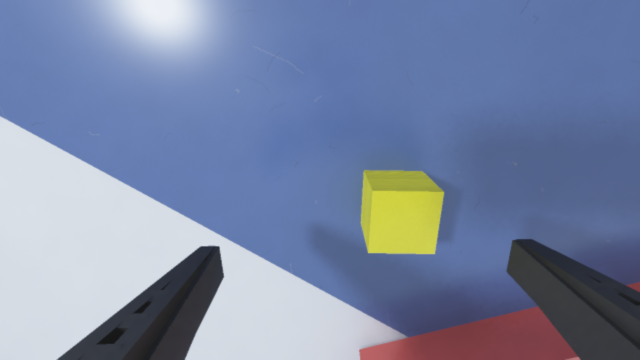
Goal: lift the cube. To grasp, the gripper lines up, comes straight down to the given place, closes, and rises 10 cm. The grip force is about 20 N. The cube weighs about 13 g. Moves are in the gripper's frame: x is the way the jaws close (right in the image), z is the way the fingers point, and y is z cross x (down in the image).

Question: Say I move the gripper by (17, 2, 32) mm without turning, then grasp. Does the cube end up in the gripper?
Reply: Yes

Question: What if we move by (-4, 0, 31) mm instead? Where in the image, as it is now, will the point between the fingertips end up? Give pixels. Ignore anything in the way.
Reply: (342, 212)
